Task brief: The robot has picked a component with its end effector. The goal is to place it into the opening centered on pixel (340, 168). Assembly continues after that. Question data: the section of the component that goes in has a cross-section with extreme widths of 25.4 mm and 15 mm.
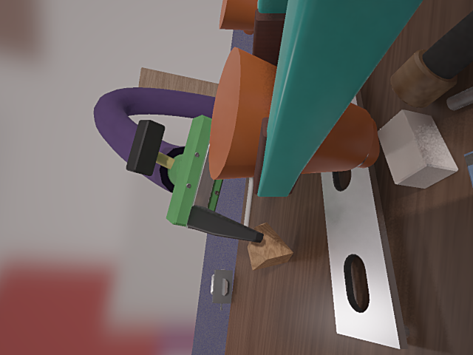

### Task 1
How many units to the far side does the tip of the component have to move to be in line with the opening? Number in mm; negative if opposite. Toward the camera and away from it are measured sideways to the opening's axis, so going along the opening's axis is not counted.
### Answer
25.7
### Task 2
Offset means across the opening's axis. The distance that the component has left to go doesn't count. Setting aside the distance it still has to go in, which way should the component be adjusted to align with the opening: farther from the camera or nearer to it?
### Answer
Farther
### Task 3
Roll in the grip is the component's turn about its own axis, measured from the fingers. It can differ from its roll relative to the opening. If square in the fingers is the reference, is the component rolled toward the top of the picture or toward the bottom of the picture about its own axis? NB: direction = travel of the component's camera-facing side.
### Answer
Down
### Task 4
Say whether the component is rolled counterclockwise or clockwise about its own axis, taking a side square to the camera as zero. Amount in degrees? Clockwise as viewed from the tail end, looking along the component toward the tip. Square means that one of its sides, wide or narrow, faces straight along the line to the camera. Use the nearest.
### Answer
Counterclockwise, 31°
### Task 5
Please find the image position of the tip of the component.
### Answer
(366, 142)
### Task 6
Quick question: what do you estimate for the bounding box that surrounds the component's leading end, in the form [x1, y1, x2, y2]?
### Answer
[355, 118, 379, 166]
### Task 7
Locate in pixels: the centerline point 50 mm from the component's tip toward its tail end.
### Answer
(268, 124)
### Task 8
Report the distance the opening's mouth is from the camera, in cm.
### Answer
16.8 cm
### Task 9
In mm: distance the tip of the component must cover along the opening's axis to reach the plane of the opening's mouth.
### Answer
7.1 mm
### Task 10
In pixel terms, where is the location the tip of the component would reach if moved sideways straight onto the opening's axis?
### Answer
(329, 167)
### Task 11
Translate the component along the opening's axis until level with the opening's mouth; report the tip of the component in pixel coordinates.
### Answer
(379, 144)
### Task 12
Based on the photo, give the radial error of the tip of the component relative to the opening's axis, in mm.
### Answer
30.0 mm
